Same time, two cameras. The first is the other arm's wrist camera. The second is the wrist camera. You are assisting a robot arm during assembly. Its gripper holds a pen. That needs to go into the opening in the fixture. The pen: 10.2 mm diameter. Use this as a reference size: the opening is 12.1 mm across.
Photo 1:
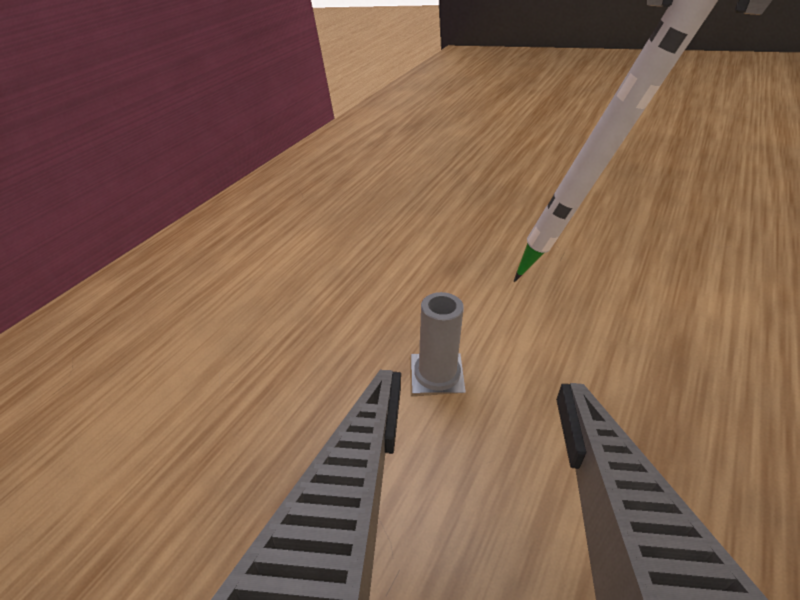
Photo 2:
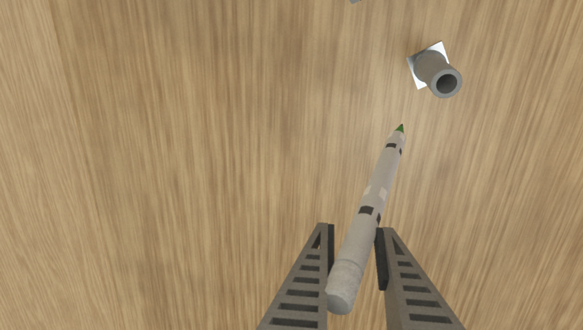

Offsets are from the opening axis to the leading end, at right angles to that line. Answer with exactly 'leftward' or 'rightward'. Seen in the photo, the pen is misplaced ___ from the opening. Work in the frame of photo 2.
leftward
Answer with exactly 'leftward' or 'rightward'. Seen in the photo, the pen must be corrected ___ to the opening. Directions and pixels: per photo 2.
rightward
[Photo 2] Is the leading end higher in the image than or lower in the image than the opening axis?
lower
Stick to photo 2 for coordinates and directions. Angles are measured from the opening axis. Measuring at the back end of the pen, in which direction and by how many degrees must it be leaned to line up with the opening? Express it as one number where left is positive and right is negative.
-17.1°
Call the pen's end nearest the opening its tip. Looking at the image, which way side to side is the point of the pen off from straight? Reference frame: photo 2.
Right
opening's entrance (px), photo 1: [442, 305]
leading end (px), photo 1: [514, 281]
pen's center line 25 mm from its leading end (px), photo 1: [541, 239]
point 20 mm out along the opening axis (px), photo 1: [445, 267]
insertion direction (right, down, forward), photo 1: [0.00, 0.76, 0.65]
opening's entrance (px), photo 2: [446, 83]
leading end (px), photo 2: [402, 124]
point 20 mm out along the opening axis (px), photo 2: [456, 94]
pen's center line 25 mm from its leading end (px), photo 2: [396, 140]
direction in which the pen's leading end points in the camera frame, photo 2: [0.37, -0.46, 0.81]
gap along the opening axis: 0.37 cm
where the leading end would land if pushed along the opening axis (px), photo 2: [401, 122]
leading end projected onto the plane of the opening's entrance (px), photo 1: [513, 288]
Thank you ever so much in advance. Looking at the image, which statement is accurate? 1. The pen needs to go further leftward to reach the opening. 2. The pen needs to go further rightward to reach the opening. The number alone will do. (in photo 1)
1
